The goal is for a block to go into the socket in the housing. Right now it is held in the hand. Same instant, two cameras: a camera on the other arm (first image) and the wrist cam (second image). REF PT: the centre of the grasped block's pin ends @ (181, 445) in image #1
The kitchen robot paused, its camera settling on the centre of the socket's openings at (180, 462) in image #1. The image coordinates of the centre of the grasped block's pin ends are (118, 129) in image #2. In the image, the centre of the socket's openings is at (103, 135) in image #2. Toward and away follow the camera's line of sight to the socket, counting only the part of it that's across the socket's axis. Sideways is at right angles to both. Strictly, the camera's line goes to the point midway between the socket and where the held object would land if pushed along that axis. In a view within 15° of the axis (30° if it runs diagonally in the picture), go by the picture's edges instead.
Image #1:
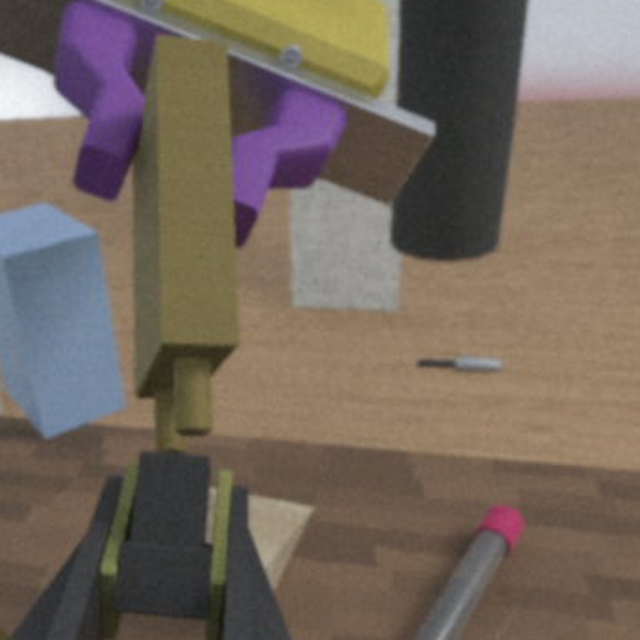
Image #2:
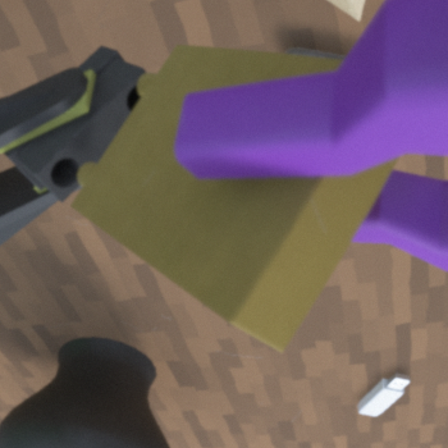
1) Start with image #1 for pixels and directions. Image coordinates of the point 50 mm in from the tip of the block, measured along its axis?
(175, 194)
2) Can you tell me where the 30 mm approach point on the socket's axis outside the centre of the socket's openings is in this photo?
(194, 300)
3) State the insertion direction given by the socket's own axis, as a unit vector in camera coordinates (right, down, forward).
[-0.09, 0.98, -0.17]
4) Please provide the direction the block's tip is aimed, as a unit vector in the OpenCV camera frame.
[0.03, 0.98, -0.22]
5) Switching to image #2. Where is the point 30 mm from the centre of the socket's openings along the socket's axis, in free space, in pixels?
(171, 177)
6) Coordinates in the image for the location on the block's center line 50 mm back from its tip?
(251, 178)
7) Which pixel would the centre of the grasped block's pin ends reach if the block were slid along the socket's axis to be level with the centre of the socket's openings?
(112, 125)
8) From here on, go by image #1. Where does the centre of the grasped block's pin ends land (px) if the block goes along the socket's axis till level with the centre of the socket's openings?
(179, 463)
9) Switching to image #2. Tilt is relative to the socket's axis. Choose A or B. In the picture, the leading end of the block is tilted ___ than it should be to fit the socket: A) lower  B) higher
A
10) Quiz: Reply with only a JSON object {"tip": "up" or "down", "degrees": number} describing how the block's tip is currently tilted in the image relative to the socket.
{"tip": "down", "degrees": 4}
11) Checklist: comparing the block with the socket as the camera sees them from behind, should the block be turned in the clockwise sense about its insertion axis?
Yes
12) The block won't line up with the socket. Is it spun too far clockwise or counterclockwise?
It's spun 12° too far counterclockwise.
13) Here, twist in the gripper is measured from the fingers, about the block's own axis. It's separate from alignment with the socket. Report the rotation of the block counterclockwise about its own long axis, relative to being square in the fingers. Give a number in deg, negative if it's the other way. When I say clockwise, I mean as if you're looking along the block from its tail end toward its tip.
-1
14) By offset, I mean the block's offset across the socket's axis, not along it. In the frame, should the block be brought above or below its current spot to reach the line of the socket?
Below
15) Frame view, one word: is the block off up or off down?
up
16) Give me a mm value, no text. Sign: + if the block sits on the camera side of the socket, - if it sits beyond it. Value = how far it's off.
-0.7
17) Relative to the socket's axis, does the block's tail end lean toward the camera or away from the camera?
Toward
